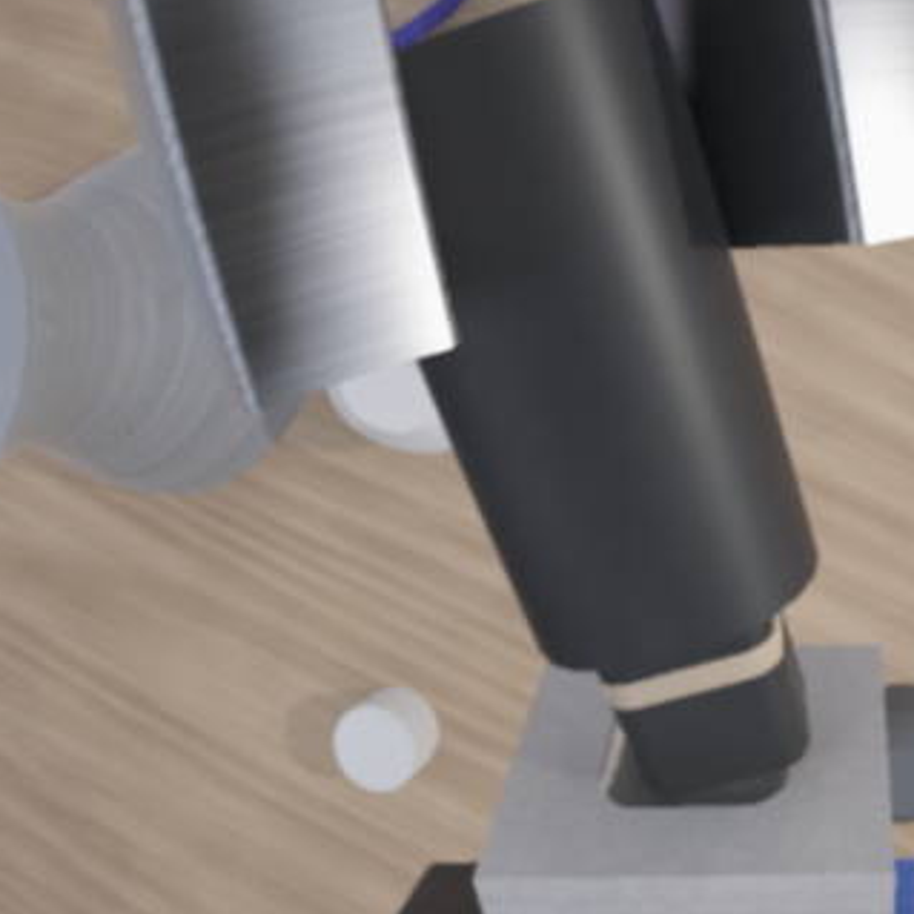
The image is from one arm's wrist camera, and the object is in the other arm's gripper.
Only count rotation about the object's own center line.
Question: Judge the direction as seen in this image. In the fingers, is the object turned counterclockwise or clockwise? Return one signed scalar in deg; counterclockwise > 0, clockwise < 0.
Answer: -29.3

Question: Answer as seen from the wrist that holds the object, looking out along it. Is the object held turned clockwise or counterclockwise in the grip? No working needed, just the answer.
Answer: clockwise
